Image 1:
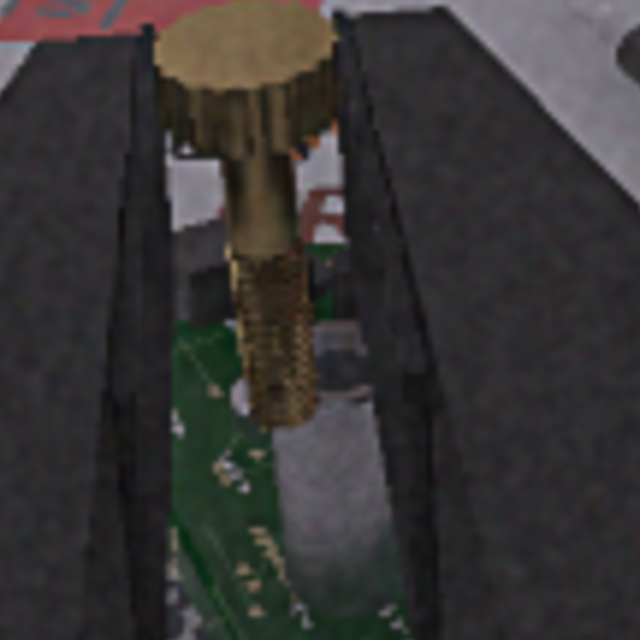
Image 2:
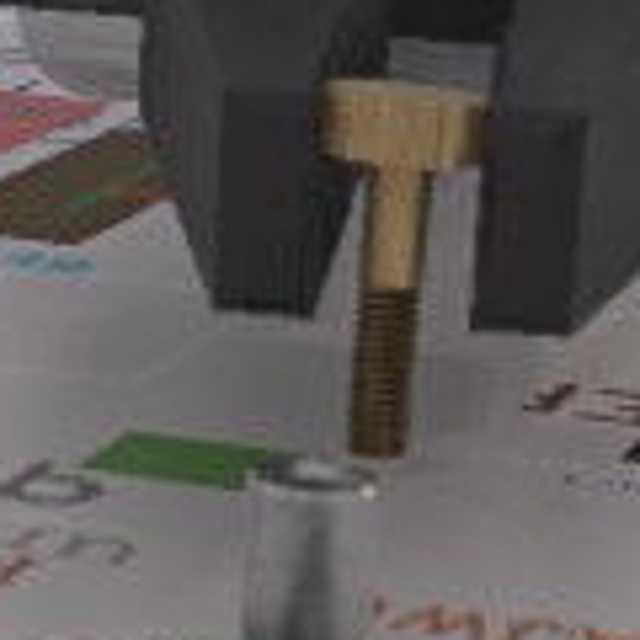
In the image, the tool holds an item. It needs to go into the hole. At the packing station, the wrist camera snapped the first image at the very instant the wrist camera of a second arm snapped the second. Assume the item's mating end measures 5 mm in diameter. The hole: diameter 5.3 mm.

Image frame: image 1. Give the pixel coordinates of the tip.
[283, 407]

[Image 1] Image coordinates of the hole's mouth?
[337, 358]

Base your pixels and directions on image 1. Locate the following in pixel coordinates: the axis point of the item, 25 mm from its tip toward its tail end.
[247, 75]

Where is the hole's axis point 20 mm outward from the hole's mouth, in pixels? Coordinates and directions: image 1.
[320, 96]

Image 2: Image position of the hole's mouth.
[314, 475]

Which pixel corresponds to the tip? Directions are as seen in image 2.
[374, 455]

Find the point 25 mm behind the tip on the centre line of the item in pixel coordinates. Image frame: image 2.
[405, 124]

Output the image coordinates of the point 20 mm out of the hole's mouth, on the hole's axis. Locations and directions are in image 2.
[328, 208]

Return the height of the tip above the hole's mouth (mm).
0.3 mm

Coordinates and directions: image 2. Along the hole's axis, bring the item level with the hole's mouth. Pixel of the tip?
[374, 459]

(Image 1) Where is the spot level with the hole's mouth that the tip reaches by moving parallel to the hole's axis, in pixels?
[283, 411]

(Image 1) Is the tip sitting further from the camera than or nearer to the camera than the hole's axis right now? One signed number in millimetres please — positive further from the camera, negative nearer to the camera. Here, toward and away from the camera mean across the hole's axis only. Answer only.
-5.4

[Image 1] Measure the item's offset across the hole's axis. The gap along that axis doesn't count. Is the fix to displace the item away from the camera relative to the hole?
Yes

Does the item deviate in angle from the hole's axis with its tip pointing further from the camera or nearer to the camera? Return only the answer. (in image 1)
further

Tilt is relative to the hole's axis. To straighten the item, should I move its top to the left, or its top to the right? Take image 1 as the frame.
Top to the right

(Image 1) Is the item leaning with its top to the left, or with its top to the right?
Top to the left

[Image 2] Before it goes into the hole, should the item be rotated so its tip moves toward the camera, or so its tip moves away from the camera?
It should be rotated so its tip moves away from the camera.
